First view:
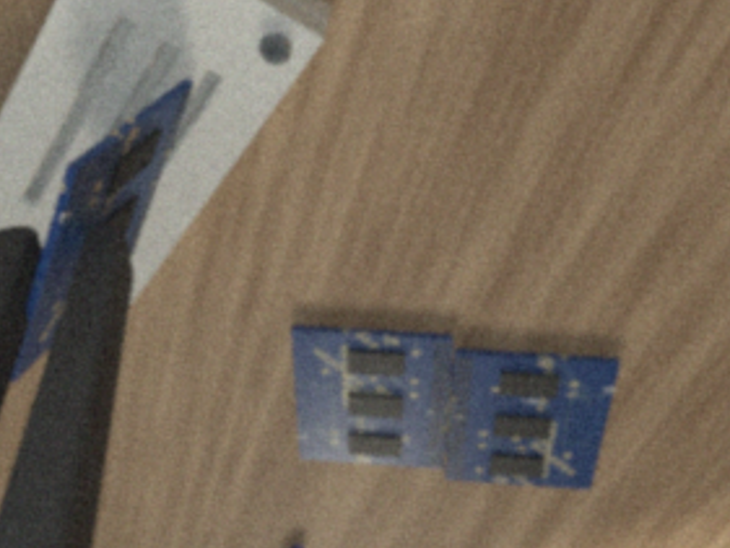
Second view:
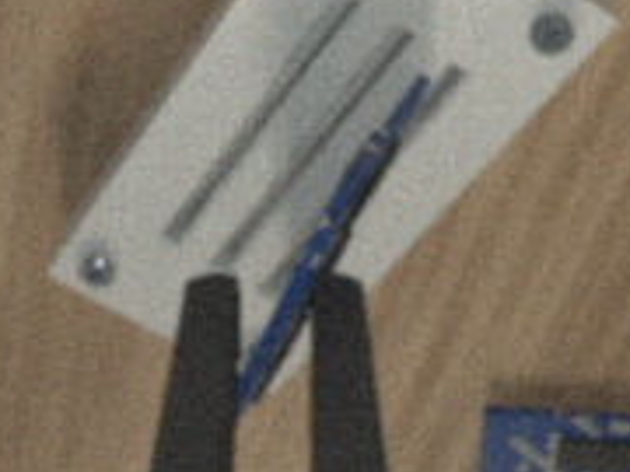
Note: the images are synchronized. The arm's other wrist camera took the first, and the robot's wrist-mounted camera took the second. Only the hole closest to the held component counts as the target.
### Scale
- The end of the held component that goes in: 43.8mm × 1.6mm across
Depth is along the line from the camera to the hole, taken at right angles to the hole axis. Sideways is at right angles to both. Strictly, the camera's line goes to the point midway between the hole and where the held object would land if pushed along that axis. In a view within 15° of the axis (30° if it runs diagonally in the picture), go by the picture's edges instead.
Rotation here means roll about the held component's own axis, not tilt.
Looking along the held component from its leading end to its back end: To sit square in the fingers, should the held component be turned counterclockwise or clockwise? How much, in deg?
Clockwise, 24°
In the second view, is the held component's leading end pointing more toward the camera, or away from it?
Away
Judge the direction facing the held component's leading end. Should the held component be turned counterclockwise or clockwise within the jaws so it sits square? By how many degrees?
Clockwise, 24°
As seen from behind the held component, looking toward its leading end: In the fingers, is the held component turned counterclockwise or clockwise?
Clockwise
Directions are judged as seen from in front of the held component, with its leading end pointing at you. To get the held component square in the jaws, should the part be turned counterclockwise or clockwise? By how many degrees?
Clockwise, 24°
